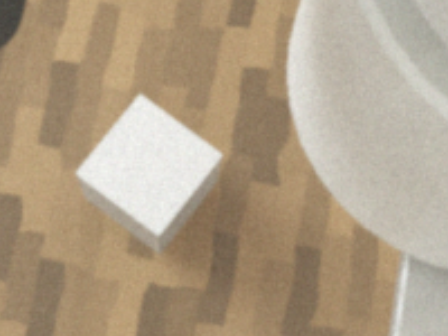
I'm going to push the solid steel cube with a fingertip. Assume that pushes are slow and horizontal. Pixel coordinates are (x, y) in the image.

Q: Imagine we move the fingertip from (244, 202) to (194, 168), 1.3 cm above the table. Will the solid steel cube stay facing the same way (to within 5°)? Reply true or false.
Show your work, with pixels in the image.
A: In the image, it goes mostly left.
The center of mass is at (150, 177). Projected to the push's height, it's at (150, 182).
The push's line passes above the center of mass.
Pushing left, above the center of mass, turns it counterclockwise.
Answer: false
